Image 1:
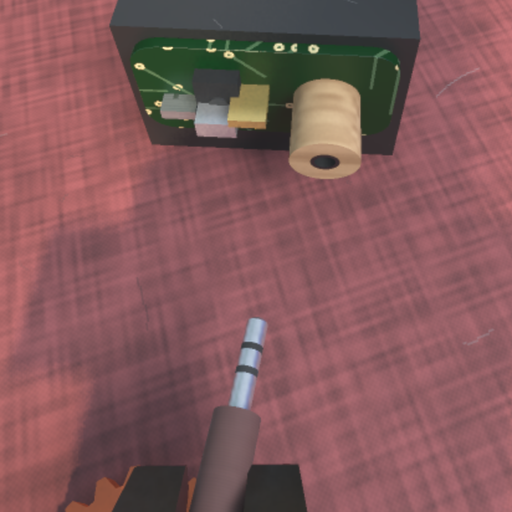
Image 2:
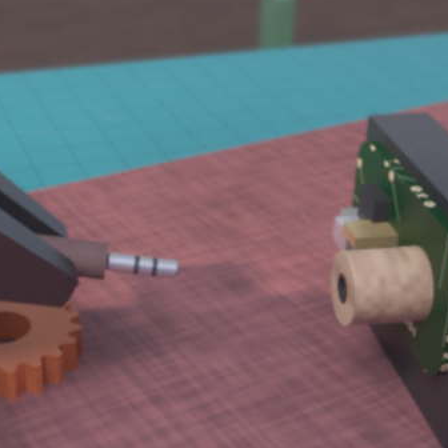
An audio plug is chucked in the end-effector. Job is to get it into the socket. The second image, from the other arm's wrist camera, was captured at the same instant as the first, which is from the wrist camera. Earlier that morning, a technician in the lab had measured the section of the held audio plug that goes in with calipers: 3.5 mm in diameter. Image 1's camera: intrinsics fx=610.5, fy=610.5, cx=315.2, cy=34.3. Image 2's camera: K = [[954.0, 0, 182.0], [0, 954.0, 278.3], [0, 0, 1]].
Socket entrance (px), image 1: (324, 162)
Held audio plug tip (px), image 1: (258, 320)
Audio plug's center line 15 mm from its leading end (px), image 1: (235, 422)
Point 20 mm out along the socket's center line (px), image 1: (321, 264)
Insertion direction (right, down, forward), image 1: [0.04, -0.76, 0.65]
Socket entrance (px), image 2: (342, 288)
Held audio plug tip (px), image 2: (178, 269)
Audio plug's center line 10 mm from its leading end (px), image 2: (126, 263)
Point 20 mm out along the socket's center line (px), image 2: (238, 296)
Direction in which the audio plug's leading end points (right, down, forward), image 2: [0.99, 0.12, 0.12]
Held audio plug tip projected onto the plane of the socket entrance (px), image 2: (327, 259)
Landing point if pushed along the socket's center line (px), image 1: (273, 158)

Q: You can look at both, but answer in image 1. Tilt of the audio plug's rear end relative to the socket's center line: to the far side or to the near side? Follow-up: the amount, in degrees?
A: 8 degrees to the near side

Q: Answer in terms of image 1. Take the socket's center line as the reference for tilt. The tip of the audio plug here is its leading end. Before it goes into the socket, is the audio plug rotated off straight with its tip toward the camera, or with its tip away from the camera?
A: It's rotated with its tip away from the camera.

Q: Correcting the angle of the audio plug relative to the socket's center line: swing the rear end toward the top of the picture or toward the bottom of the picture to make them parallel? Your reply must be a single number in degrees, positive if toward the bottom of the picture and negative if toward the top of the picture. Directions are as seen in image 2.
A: +10

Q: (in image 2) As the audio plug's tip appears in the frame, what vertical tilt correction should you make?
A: Tip tilted up
